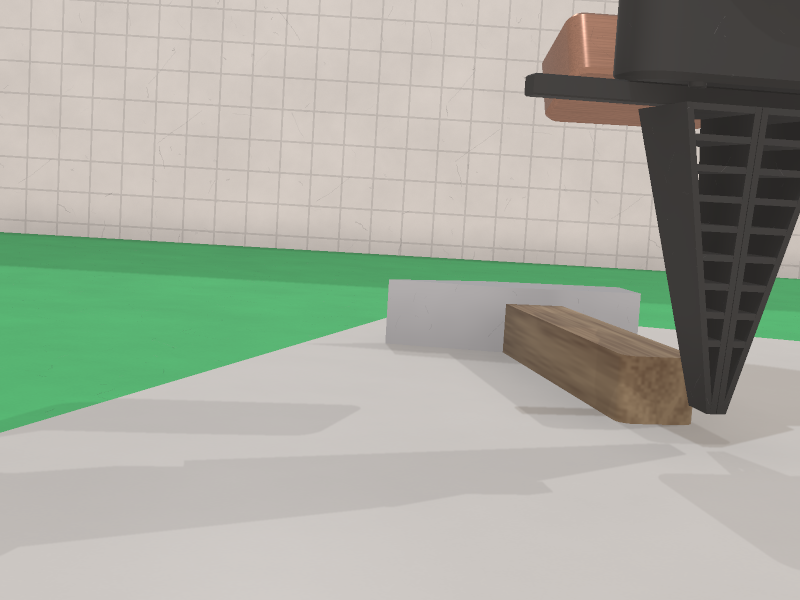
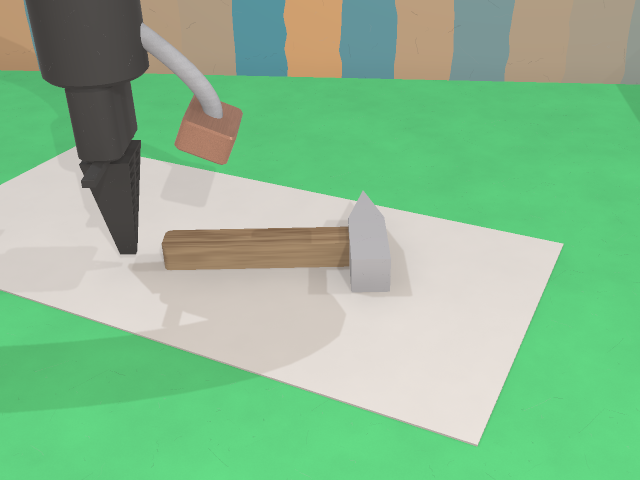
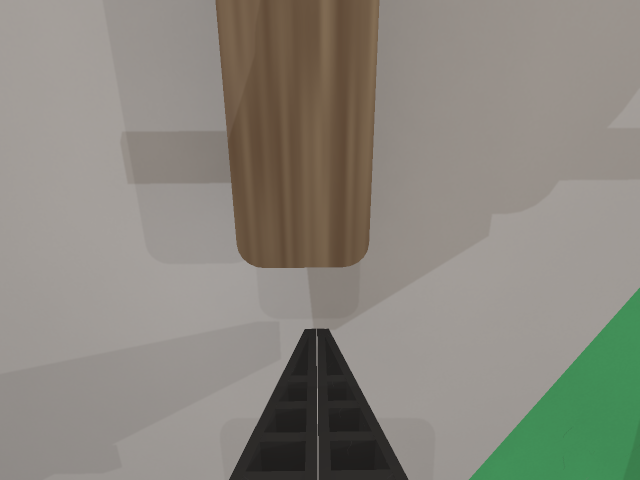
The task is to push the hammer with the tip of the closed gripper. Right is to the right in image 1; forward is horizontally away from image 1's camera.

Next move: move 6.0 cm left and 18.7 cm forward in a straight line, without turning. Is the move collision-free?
No.
